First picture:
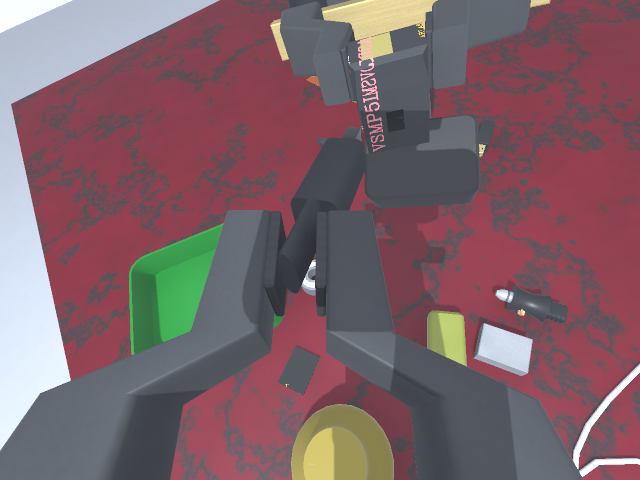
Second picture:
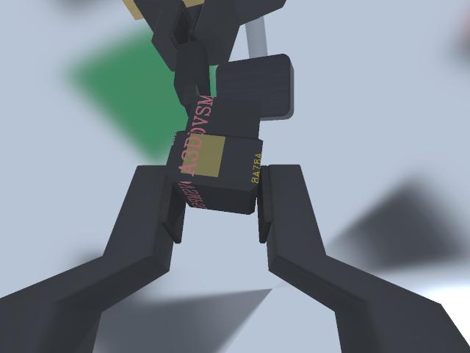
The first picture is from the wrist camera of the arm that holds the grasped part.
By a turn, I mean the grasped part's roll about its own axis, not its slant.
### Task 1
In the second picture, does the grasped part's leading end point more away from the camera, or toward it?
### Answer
toward
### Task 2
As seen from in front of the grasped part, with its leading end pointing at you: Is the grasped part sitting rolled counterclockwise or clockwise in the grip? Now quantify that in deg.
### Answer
7° clockwise
